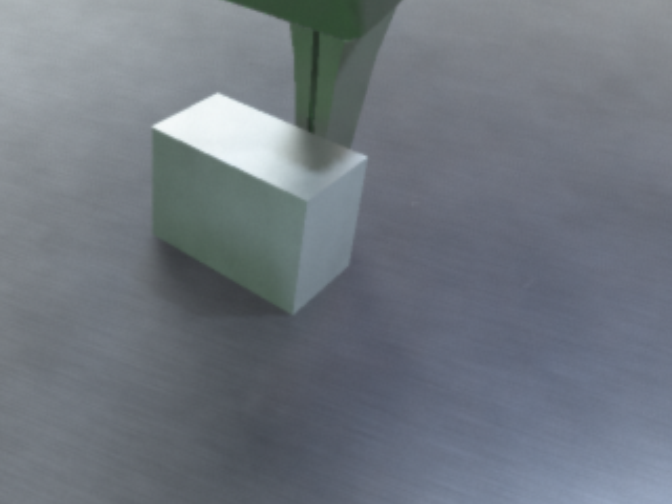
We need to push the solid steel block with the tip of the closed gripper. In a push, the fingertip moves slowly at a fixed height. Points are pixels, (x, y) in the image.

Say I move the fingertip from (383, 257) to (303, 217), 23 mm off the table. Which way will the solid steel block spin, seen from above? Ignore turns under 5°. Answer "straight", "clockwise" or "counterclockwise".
straight
